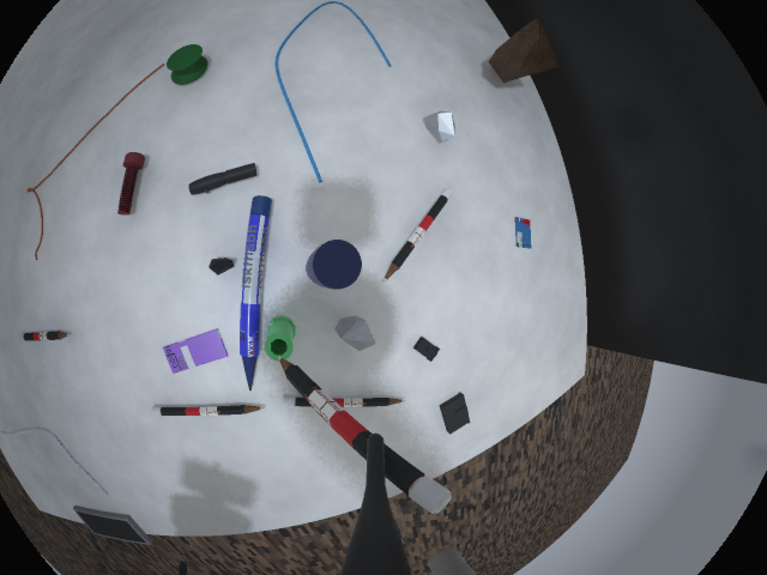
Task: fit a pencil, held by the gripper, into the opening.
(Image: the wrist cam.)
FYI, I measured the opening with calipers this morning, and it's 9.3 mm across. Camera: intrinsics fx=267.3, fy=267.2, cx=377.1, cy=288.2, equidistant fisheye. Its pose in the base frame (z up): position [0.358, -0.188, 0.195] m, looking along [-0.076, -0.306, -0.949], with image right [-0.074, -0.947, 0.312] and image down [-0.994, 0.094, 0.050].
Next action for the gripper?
Swing the pencil's tail end 25.4° to the left and 5.6° toward the viewer, pivoting on its leading end. Move the pencil 1 mm to the left and 2 mm toward the viewer. Then slide it straight in.

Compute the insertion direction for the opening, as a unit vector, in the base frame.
[0.00, 0.00, -1.00]

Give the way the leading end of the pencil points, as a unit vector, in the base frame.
[0.21, 0.38, -0.90]

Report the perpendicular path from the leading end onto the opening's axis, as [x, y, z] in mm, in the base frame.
[2.1, 0.1, 0.0]

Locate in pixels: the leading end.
(278, 356)

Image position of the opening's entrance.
(278, 347)

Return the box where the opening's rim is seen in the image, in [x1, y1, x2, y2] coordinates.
[270, 339, 287, 355]

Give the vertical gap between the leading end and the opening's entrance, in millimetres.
11
